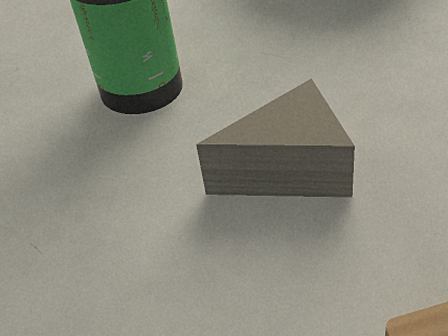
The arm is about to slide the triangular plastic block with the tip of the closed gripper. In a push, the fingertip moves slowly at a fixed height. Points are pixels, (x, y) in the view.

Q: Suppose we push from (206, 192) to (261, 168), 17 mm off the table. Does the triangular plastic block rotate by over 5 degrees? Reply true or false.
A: true
